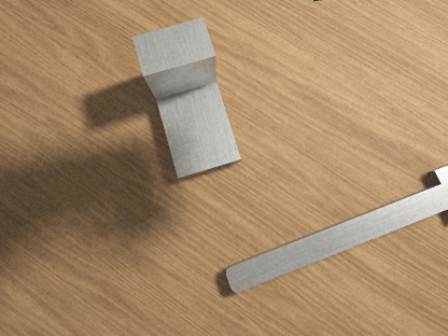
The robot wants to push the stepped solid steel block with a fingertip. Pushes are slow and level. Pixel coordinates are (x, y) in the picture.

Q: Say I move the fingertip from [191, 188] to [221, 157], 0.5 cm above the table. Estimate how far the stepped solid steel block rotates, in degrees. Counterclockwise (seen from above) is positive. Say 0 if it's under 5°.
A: 19
